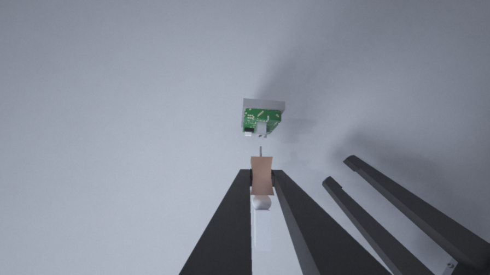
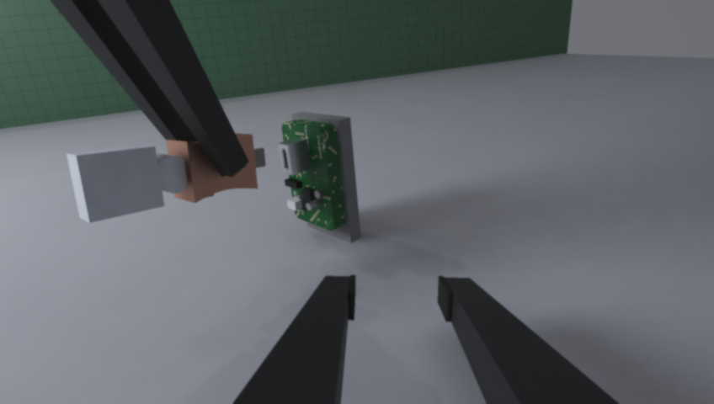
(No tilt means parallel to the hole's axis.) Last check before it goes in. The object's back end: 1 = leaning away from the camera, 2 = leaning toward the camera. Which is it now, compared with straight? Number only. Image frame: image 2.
2
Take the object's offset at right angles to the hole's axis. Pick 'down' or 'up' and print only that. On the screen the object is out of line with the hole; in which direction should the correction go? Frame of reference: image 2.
down
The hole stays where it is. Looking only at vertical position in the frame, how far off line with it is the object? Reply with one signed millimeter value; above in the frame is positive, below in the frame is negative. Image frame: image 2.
+4 mm
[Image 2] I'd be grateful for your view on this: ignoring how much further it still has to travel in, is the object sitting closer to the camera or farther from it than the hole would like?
closer
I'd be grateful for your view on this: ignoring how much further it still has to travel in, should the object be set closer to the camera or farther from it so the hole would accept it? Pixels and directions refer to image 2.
farther
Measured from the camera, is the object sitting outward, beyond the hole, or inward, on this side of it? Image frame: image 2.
Inward
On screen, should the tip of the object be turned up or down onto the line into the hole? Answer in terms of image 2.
up
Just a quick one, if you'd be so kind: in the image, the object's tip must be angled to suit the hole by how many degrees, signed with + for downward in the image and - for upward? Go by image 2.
-7°
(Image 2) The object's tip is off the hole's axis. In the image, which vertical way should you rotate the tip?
Up
